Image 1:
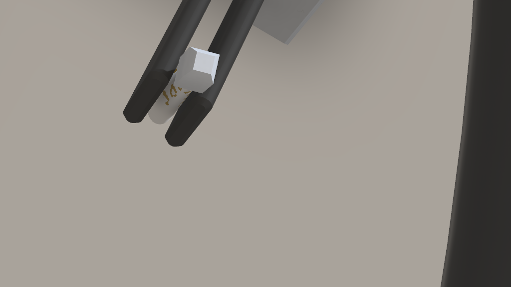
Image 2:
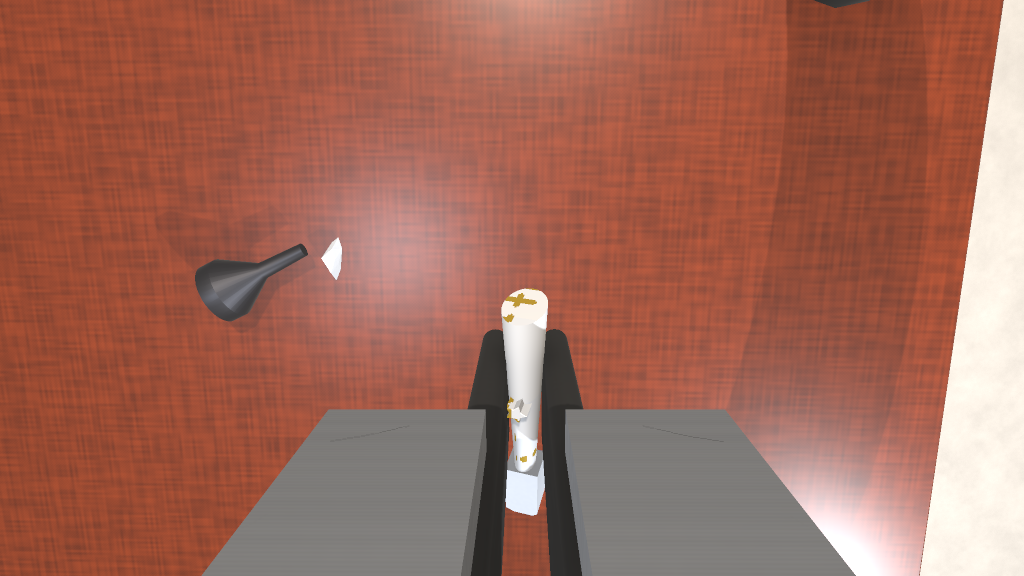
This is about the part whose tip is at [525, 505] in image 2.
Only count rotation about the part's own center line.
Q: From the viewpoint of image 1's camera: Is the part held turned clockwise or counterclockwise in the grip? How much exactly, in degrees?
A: Counterclockwise, 16°
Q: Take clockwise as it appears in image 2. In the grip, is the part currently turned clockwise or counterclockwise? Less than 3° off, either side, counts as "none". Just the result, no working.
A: Clockwise
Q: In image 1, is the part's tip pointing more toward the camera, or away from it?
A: Toward
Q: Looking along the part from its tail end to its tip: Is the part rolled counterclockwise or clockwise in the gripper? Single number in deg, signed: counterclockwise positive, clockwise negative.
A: -16
